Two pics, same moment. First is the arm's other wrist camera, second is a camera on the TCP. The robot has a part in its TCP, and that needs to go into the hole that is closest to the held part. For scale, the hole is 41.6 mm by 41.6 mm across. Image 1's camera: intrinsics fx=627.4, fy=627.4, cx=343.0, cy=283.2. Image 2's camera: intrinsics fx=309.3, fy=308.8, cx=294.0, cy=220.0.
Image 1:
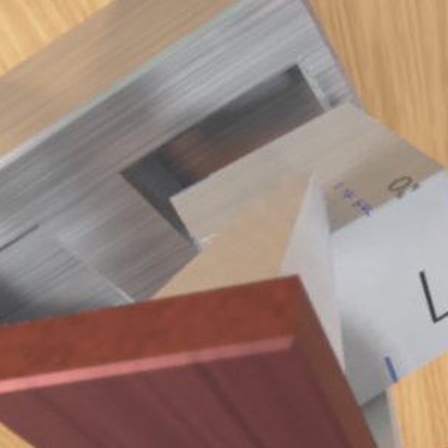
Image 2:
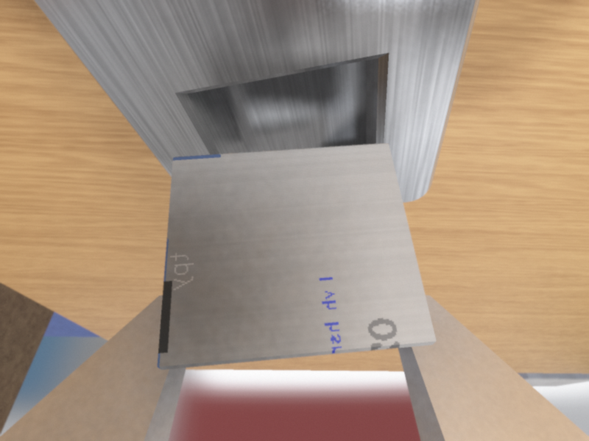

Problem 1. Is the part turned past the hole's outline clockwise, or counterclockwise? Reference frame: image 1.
clockwise
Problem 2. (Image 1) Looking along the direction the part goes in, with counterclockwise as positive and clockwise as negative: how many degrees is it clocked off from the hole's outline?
-11°
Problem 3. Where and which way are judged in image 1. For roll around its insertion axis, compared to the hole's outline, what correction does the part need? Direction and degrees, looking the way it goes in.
Counterclockwise 11°
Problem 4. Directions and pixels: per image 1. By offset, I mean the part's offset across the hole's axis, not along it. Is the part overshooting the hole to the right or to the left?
right
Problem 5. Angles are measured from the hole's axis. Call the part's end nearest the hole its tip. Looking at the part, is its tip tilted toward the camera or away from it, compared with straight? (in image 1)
away
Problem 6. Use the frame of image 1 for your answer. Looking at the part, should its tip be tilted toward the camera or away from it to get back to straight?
toward
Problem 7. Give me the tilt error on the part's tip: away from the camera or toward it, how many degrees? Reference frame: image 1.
Away from the camera, 5°
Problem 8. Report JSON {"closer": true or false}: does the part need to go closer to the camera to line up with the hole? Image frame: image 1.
{"closer": true}
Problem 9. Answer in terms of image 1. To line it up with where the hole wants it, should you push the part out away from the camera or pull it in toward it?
Pull in
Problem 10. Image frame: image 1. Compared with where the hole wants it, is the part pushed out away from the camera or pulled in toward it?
Pushed out
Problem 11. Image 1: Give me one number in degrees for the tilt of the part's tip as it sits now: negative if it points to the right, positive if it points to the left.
+12°
